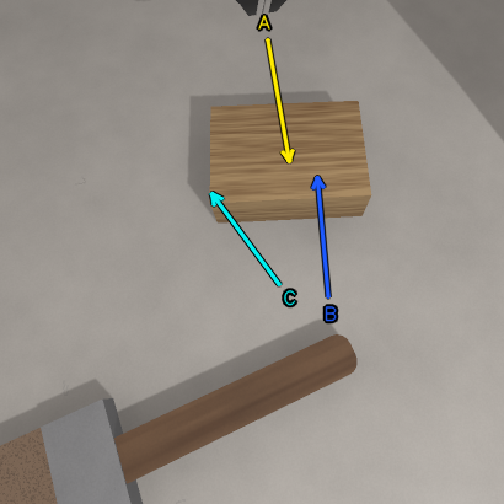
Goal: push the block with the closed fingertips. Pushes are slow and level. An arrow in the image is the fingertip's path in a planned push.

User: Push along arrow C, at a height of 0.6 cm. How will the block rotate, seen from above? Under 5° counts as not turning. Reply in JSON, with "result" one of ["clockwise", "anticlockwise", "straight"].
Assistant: {"result": "clockwise"}
